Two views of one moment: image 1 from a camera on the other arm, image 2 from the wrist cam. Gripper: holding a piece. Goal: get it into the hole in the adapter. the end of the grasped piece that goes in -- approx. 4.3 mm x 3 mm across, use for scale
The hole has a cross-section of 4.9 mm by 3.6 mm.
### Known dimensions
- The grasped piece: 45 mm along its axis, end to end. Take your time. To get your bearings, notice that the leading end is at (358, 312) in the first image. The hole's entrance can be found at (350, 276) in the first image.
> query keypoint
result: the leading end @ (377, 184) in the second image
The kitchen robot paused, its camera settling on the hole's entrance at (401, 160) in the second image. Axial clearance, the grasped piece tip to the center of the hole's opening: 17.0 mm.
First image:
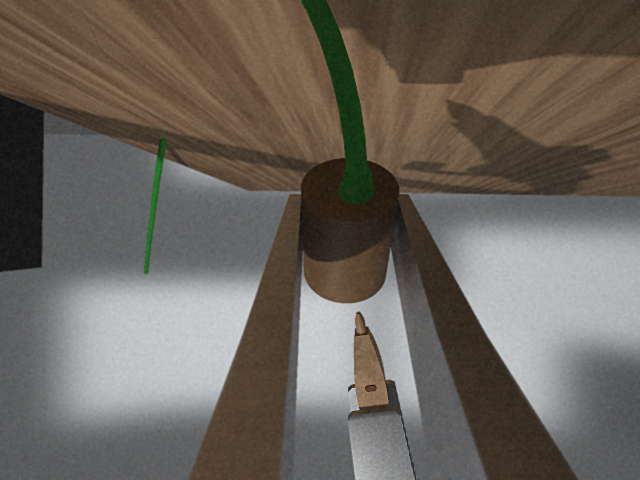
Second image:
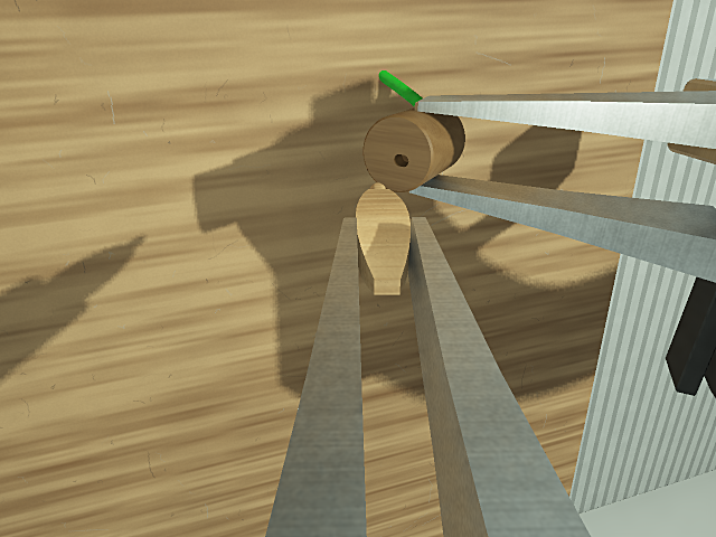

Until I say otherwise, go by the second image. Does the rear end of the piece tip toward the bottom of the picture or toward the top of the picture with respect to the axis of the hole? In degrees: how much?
Down, 25°
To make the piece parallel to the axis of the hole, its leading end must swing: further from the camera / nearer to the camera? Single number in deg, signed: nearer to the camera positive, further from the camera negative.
+19
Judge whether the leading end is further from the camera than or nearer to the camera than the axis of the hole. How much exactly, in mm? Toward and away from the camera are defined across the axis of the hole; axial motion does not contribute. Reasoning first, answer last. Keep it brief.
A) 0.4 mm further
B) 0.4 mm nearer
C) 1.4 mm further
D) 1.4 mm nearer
The second image: leading end at (377, 184), hole at (401, 160)
The first image: leading end at (358, 312), hole at (350, 276)
Let g be the gap along the axis, d the offset away from the second image's camera, and s the offset downward in the second image
s ≈ 3.1 mm
In the second image it looks 8.8 mm out along the axis: 0.45 g + 0.9 d - 0.02 s = 8.8
In the first image it looks 11.0 mm out along the axis: 0.64 g - 0.68 d + 0.36 s = 11.0
Solving: g = 16.9 mm, d = 1.4 mm
So: C
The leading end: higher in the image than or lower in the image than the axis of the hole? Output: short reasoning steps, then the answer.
Leading end at (377, 184), hole at (401, 160)
Gap along the axis ≈ 17.0 mm
Pushed straight in, it lands at (401, 171)
Its miss has a component of 10.2 px toward the bottom of the picture
Scale that way ≈ 3.32 px/mm
Offset = 10.2 / 3.32 = 3.1 mm
So: Lower
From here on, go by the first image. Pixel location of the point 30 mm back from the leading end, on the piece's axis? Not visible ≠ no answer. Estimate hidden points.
(373, 395)
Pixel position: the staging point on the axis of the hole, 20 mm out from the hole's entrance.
(347, 316)
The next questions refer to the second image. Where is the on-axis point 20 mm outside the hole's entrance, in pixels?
(371, 175)
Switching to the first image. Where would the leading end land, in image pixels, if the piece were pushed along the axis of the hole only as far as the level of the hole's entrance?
(361, 277)
